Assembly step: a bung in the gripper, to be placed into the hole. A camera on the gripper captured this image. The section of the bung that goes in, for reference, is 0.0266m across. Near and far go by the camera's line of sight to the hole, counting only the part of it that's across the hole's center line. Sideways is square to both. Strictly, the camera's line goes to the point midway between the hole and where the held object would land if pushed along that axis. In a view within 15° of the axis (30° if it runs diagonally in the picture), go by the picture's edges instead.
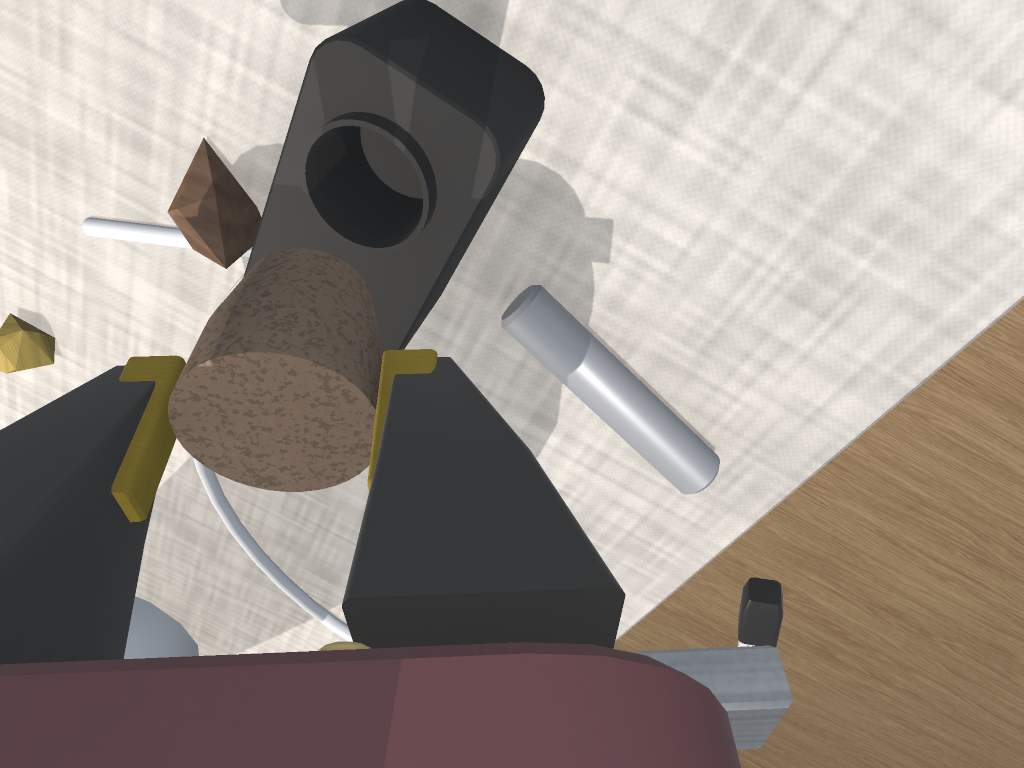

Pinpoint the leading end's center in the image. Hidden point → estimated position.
(309, 301)
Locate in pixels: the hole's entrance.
(363, 190)
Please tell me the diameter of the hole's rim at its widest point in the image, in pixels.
134 px
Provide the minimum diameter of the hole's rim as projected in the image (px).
104 px
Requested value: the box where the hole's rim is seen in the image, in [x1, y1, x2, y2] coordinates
[305, 125, 423, 247]
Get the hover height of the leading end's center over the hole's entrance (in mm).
46.2 mm
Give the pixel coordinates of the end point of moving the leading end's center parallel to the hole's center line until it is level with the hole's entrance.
(413, 191)
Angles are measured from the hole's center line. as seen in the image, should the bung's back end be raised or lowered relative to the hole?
it should be raised.
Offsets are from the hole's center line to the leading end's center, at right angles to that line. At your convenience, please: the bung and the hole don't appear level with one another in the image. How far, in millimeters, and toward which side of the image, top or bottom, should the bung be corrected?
Toward the top, 7.4 mm
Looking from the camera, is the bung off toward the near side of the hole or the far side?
Near side
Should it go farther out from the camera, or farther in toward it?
Farther out from the camera, 9.0 mm.
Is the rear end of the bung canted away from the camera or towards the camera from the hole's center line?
towards
